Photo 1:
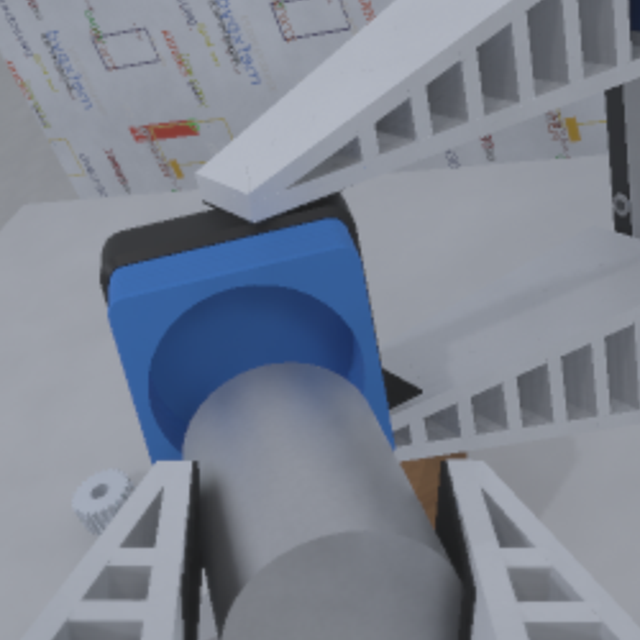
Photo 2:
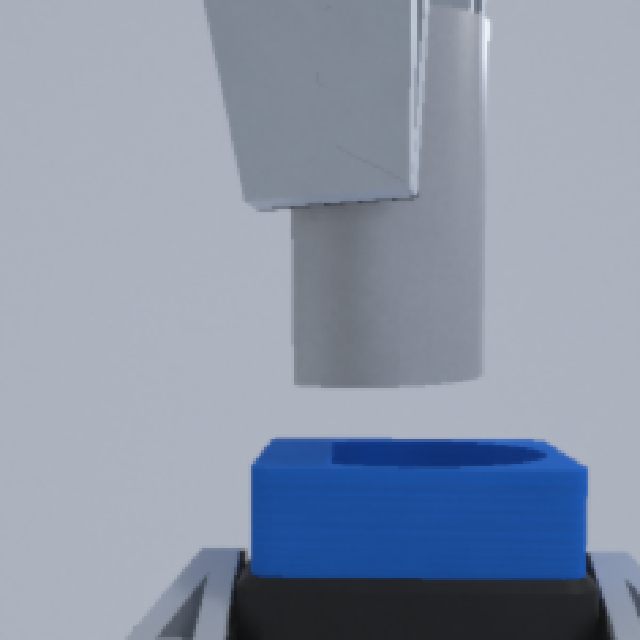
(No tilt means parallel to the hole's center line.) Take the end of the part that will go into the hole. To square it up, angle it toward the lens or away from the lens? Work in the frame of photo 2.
Toward the lens

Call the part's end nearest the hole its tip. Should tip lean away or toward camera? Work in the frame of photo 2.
toward

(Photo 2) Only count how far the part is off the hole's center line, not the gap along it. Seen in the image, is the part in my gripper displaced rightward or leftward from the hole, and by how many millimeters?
Leftward, 6 mm

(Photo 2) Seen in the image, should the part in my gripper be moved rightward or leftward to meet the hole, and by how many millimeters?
Rightward, 6 mm

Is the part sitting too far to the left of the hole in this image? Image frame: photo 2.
Yes

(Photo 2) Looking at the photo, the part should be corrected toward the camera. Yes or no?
No

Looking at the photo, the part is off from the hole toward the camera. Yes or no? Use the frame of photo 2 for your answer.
Yes
